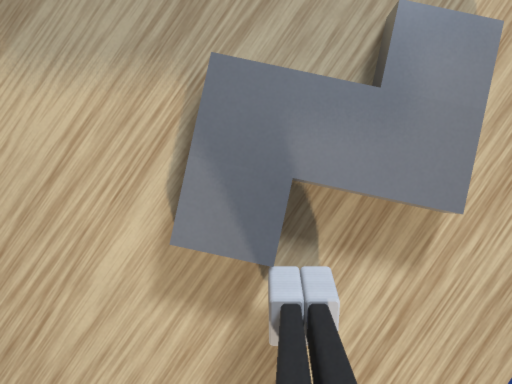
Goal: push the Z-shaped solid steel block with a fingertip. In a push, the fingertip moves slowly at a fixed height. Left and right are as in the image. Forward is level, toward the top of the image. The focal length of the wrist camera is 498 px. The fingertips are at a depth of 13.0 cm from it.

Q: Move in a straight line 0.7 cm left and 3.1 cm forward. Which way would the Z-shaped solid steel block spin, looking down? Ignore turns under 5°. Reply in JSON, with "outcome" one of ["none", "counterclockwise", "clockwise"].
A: {"outcome": "clockwise"}

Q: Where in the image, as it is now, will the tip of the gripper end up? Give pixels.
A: [274, 171]
